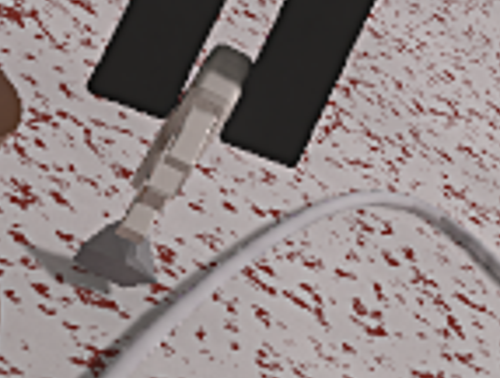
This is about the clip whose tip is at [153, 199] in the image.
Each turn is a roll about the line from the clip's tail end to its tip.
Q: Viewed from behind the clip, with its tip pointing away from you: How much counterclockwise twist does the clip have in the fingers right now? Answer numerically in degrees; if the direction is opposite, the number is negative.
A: 6
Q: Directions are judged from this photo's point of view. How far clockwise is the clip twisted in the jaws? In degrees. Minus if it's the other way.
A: 6
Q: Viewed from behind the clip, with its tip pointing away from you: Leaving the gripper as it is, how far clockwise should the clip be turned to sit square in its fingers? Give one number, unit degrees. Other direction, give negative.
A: 6
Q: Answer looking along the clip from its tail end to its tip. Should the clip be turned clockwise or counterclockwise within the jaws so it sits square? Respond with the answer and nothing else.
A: Clockwise
